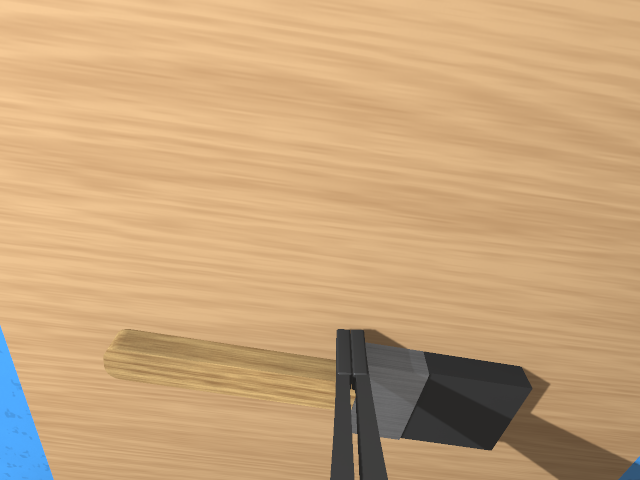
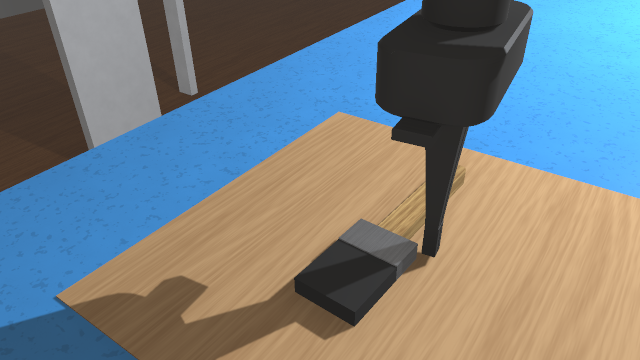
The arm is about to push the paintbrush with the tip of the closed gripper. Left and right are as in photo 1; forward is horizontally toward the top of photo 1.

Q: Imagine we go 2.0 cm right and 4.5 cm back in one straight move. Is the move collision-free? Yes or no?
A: No
